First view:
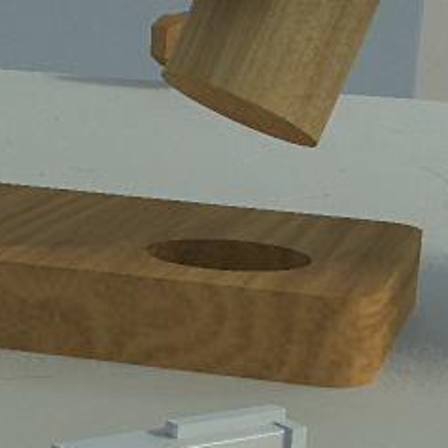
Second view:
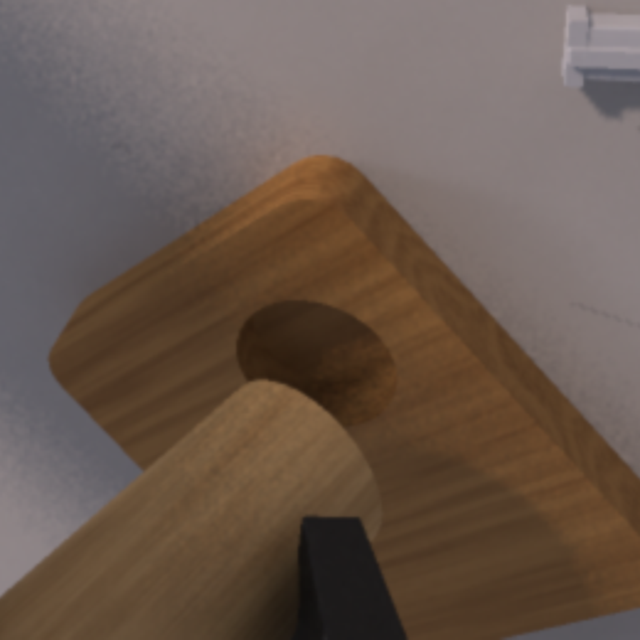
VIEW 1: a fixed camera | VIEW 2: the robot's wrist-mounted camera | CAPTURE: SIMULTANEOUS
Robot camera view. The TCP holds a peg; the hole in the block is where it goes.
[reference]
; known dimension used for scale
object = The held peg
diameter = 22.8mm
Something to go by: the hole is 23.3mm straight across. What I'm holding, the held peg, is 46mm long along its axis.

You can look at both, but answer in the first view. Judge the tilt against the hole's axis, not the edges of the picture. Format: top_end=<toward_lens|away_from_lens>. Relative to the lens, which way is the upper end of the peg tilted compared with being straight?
top_end=away_from_lens

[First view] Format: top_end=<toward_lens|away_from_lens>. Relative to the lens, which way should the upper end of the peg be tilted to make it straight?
top_end=toward_lens

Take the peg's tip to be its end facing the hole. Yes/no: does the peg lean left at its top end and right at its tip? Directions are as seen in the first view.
no

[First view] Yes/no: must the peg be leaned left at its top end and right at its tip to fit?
yes

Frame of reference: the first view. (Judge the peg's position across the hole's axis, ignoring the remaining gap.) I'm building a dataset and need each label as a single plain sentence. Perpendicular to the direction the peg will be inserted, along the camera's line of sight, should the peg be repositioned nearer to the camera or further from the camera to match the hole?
It should be repositioned further from the camera.

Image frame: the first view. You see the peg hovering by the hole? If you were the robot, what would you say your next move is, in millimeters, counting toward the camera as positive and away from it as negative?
-3.3 mm
